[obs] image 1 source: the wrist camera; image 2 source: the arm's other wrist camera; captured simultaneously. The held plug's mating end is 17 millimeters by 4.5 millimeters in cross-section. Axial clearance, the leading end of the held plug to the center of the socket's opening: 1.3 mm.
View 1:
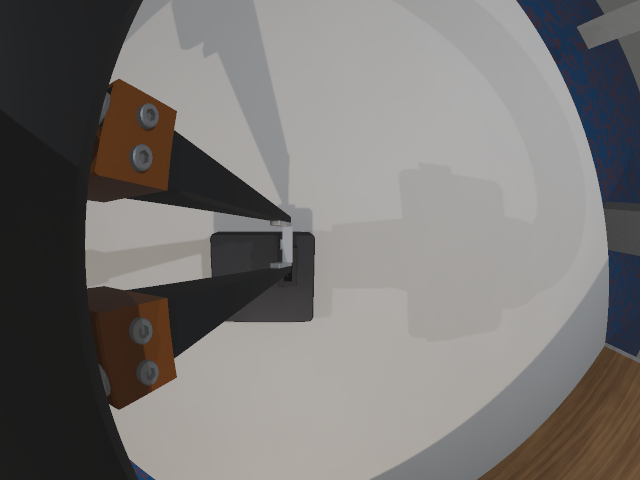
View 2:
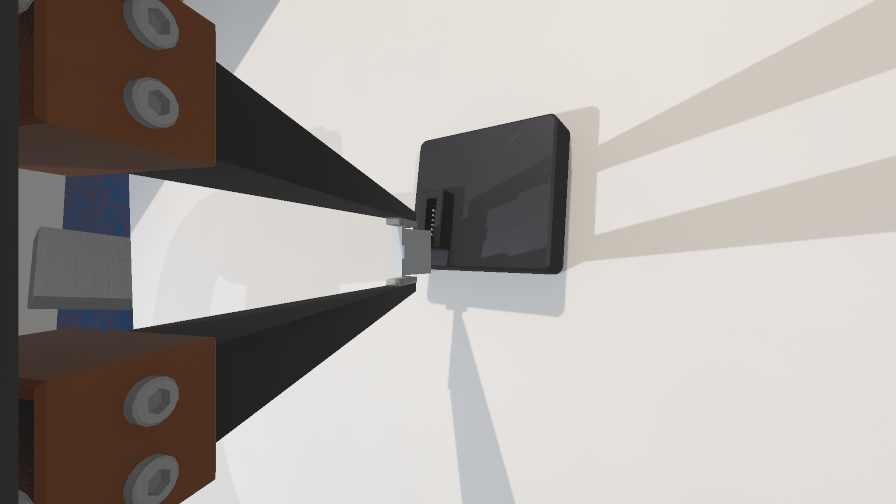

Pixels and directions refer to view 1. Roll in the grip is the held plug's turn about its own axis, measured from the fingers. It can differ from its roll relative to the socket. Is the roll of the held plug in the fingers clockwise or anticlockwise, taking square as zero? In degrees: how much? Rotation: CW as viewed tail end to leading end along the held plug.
0 deg
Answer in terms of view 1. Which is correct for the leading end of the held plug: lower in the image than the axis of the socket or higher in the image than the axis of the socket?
higher
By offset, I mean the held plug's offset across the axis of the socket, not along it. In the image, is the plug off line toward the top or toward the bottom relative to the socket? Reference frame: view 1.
Toward the top
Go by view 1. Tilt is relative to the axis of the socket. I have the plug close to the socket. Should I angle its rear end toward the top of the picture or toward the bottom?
Bottom
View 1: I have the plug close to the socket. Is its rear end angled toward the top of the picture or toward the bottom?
Top
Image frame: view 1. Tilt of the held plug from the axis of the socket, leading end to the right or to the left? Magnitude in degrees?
0 deg
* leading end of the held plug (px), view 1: [286, 244]
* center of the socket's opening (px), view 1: [287, 267]
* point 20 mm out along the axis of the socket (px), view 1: [289, 275]
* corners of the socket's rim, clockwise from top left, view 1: [283, 252], [292, 252], [292, 281], [283, 281]
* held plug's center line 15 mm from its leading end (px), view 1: [287, 244]
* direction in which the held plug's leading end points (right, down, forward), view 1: [-0.13, 0.00, 0.99]
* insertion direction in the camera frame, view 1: [-0.12, -0.13, 0.98]
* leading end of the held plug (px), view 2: [427, 252]
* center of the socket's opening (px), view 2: [430, 219]
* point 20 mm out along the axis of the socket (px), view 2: [396, 208]
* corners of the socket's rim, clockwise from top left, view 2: [427, 198], [437, 197], [433, 240], [423, 240]
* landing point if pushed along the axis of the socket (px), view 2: [429, 252]
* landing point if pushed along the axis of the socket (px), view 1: [286, 244]
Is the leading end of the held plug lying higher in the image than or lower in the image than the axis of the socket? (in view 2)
lower
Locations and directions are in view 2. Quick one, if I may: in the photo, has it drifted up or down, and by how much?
Down, 13.2 mm
